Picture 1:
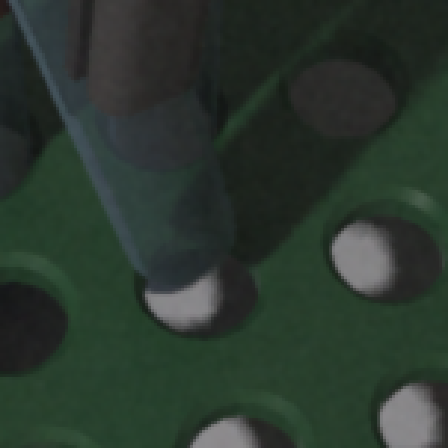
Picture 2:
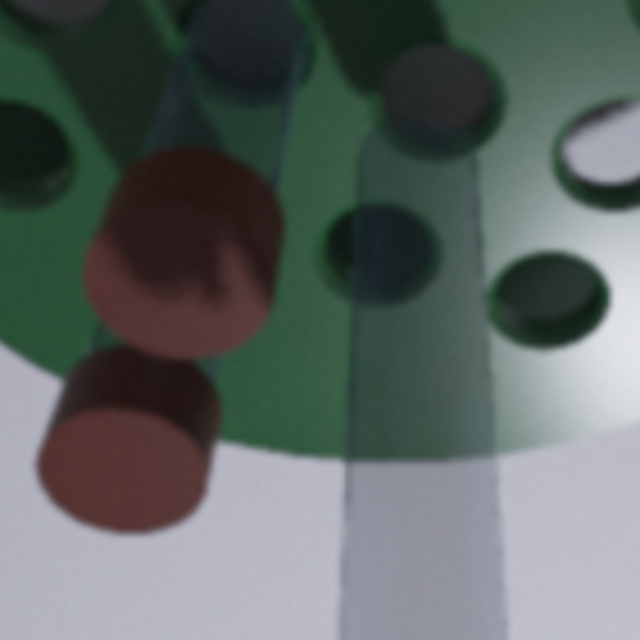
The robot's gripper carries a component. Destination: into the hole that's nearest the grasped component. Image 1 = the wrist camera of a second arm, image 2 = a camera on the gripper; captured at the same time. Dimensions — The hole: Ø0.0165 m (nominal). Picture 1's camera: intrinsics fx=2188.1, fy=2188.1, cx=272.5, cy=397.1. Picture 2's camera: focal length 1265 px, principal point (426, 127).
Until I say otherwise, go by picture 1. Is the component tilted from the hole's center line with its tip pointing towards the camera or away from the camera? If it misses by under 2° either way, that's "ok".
away
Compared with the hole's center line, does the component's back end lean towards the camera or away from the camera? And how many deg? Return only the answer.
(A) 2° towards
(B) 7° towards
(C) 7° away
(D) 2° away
B
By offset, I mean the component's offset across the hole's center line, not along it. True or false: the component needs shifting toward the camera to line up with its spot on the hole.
True
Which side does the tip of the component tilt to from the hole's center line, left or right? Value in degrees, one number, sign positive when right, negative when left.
9
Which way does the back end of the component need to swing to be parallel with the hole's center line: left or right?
right
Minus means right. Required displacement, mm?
-3.3 mm
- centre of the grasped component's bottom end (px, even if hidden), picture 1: (179, 233)
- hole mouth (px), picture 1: (202, 278)
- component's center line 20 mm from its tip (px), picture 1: (156, 174)
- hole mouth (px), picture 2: (437, 102)
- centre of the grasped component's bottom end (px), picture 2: (417, 156)
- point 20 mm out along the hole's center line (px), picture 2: (438, 179)
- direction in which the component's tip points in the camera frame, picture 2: [-0.01, -0.66, 0.75]
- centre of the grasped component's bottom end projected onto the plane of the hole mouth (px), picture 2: (417, 116)
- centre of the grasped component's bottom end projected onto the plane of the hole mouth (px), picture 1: (179, 270)
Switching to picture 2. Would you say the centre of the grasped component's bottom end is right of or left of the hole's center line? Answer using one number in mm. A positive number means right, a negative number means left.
-2.7
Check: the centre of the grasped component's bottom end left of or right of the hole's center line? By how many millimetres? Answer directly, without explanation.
2.7 mm left
